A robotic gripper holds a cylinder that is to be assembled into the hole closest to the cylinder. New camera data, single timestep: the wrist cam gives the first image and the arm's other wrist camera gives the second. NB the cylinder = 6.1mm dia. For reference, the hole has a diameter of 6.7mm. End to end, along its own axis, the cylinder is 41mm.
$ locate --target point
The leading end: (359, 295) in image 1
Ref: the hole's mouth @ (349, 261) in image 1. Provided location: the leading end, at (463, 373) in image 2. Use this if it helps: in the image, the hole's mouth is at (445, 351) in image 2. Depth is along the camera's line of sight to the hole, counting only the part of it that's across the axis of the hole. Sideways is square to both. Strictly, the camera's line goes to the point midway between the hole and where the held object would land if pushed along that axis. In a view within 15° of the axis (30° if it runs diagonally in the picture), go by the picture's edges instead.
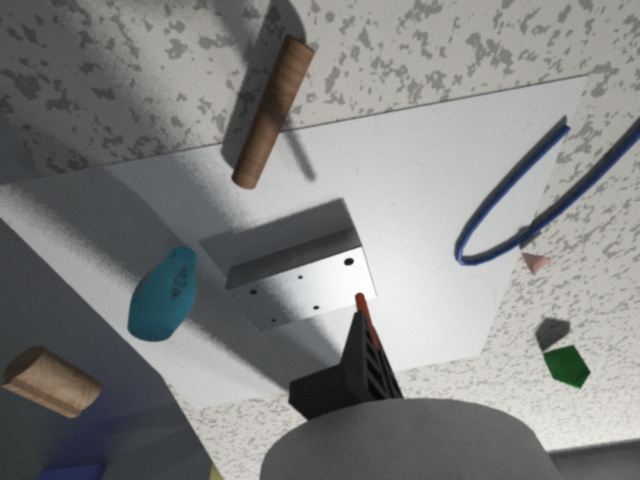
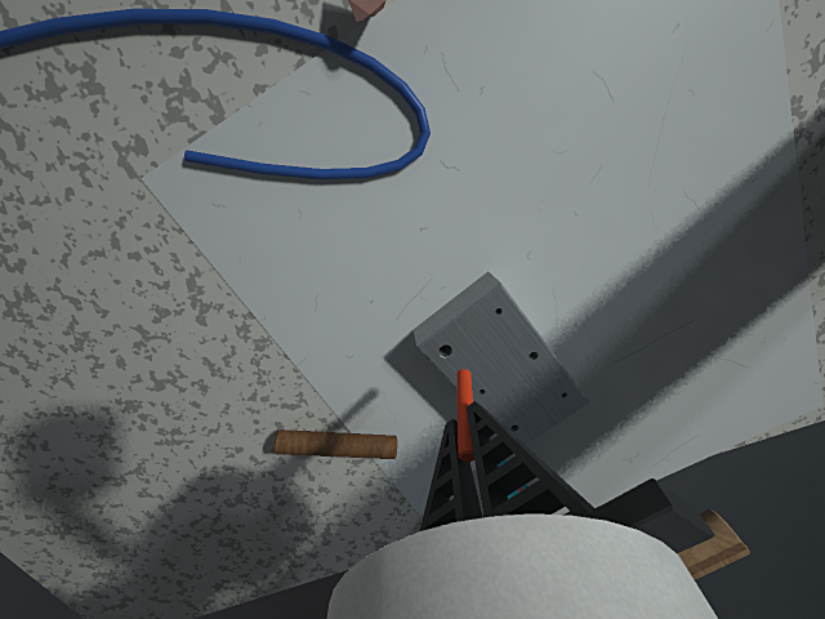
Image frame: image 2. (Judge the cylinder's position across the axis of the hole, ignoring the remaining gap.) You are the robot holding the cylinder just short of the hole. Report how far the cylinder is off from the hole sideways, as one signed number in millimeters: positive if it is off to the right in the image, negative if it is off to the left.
+4.0 mm

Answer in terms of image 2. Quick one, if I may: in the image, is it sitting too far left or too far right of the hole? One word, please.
right

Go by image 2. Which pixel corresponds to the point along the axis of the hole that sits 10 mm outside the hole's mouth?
(449, 361)

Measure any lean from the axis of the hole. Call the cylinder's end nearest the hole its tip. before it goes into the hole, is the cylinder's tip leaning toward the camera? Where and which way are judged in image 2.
yes

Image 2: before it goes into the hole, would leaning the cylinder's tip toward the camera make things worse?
yes

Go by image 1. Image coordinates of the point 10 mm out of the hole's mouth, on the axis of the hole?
(352, 272)

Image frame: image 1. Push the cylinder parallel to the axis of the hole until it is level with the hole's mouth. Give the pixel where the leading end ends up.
(350, 266)

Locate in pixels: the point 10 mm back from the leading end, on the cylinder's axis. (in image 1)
(361, 306)

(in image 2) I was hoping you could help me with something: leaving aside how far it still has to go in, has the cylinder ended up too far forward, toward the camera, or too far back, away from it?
forward

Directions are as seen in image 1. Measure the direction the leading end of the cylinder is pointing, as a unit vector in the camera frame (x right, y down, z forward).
[0.00, -0.38, 0.92]

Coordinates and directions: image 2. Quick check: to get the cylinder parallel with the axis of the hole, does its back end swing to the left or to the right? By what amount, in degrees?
14° right

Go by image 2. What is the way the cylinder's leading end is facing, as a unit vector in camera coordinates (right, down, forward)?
[0.11, -0.54, 0.83]

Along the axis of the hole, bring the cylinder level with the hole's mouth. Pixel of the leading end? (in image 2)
(452, 346)
